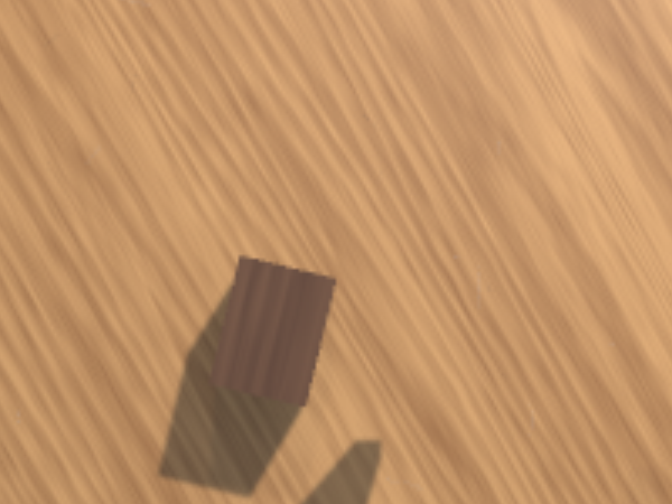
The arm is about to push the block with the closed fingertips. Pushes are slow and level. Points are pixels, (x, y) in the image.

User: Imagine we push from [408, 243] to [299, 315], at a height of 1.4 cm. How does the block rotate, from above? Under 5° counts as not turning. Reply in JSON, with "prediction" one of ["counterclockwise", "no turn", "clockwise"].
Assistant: {"prediction": "counterclockwise"}
